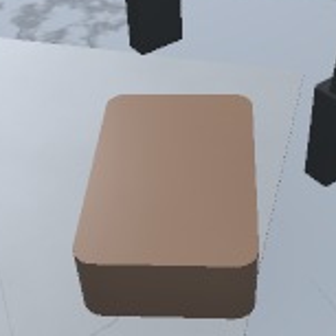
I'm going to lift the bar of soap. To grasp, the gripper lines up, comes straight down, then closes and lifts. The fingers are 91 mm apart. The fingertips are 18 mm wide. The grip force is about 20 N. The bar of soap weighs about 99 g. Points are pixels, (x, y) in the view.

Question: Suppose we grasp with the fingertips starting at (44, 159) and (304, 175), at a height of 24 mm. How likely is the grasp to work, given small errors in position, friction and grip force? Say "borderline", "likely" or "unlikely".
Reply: borderline
